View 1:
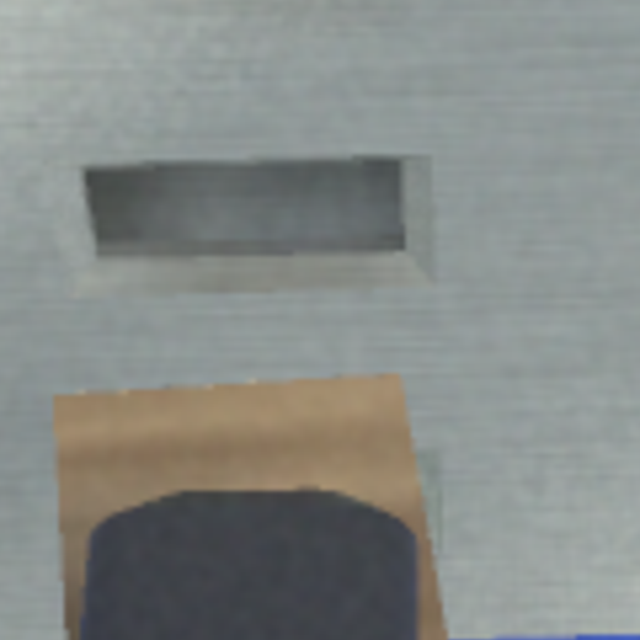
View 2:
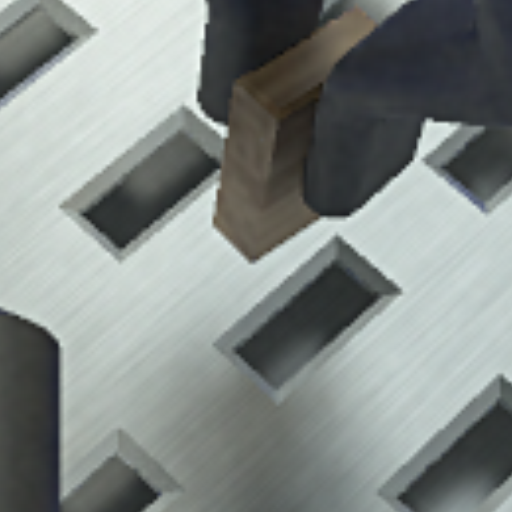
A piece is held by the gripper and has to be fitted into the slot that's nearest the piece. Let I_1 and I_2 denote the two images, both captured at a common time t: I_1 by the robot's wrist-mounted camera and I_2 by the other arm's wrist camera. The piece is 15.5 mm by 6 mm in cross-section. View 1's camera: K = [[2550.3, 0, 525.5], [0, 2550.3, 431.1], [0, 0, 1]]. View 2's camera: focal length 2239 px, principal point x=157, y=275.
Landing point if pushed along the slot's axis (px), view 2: x=277, y=290
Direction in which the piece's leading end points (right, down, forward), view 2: [-0.07, 0.59, 0.81]
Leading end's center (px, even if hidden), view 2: x=288, y=210
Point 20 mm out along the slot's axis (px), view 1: x=234, y=540

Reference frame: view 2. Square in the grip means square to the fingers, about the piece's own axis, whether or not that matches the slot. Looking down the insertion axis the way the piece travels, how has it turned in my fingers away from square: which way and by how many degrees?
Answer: Clockwise, 5 degrees
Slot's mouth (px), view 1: x=245, y=227

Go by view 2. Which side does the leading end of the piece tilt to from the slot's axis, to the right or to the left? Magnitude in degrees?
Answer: Left, 2°

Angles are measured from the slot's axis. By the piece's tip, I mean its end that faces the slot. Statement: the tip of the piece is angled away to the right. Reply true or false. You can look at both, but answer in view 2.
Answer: false
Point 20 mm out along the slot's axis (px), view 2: x=325, y=221
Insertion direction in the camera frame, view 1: [-0.04, -0.77, 0.63]

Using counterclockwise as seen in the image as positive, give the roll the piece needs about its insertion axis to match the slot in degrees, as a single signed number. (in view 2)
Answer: 4

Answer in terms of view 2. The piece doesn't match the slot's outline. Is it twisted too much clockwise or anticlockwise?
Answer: clockwise

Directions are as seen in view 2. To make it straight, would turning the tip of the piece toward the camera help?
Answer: No

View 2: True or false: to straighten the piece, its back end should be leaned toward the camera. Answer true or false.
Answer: true
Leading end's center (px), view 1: x=227, y=419

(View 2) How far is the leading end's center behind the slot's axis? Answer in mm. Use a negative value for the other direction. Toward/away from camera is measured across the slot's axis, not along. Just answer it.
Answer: 2.6
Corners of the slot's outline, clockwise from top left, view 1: x=77, y=185, x=401, y=177, x=405, y=268, x=93, y=276
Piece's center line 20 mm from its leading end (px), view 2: x=314, y=79
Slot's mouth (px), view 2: x=308, y=317
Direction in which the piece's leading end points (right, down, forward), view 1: [-0.16, -0.73, 0.66]
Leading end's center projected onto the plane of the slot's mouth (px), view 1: x=237, y=164
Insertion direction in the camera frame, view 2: [-0.02, 0.49, 0.87]
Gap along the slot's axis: 16.5 mm
